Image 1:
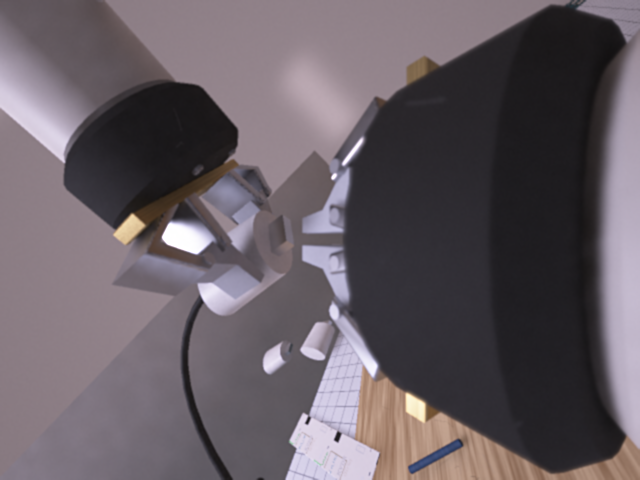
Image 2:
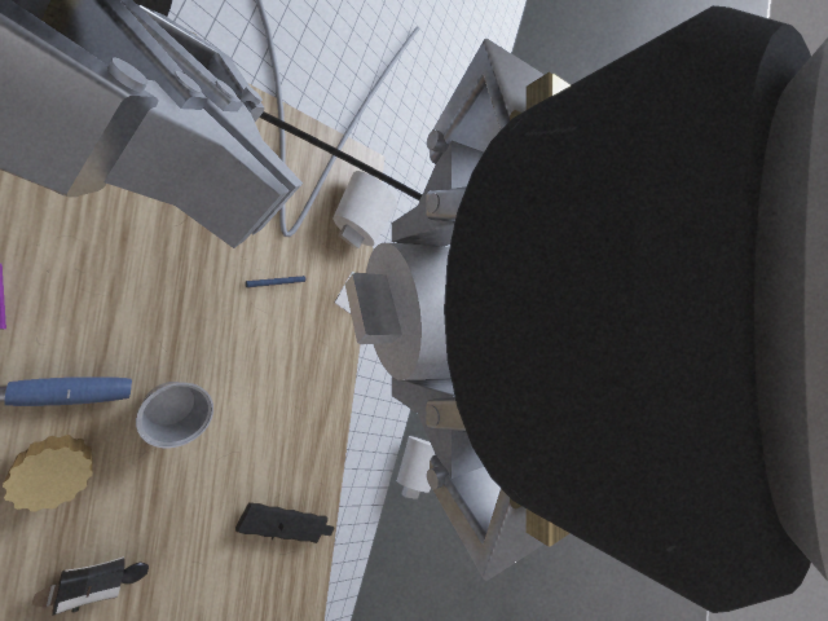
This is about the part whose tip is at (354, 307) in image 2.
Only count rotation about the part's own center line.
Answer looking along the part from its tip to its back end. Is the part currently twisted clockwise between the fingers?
no
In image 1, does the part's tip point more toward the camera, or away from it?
toward
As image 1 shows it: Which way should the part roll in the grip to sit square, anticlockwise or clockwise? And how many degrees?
clockwise, 28°
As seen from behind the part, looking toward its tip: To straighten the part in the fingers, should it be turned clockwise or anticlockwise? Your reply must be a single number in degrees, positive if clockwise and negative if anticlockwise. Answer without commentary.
-28
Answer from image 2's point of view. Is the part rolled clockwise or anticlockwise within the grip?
anticlockwise
